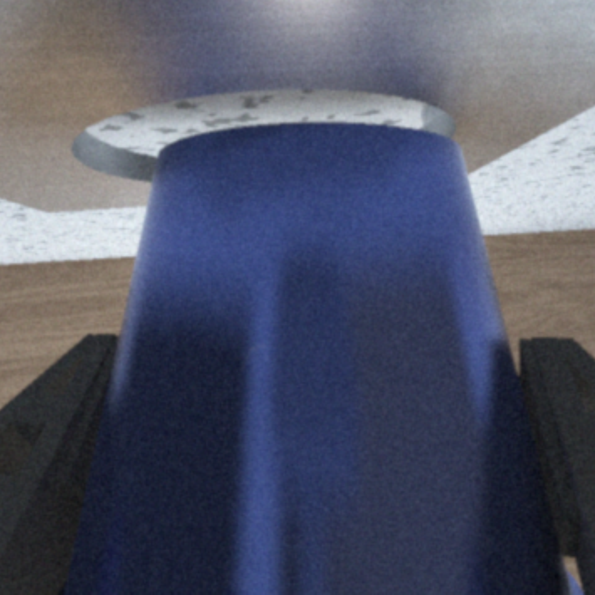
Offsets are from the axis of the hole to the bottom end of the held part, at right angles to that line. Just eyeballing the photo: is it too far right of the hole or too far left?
It's too far right.
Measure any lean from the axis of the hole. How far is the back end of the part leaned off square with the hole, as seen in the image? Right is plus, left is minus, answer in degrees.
-3°
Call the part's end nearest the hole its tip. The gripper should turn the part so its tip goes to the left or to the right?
So the tip goes to the left.
